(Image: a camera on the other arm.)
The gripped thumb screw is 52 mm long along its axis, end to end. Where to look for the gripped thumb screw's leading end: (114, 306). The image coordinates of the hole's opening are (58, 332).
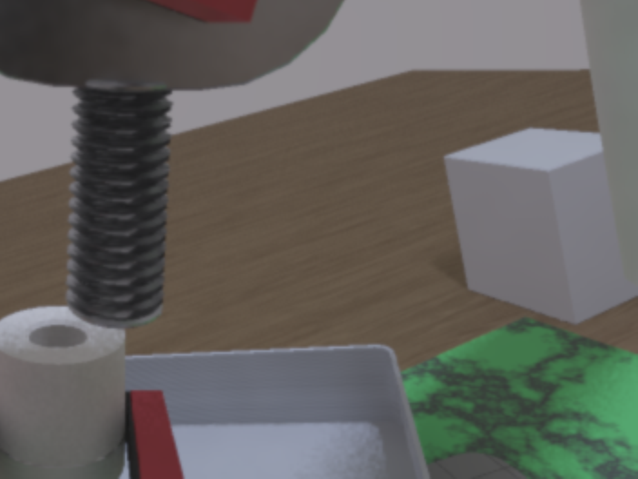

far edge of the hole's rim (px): (58, 320)
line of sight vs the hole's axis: 67°
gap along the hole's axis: 29.0 mm
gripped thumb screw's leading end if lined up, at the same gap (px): (57, 176)
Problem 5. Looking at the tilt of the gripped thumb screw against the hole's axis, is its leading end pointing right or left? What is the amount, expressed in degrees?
left, 2°
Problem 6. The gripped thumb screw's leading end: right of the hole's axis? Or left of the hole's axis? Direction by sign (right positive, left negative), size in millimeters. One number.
7.3
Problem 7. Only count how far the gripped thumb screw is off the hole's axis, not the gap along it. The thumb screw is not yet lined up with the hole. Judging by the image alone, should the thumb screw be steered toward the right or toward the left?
Toward the left
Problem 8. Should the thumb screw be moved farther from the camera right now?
Yes
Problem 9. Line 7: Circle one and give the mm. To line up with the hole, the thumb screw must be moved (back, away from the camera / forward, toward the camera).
Back, away from the camera, 60.8 mm
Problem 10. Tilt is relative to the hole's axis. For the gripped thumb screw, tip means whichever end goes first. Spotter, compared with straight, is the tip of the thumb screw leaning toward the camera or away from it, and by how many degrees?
Away from the camera, 5°
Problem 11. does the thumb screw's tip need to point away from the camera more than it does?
no
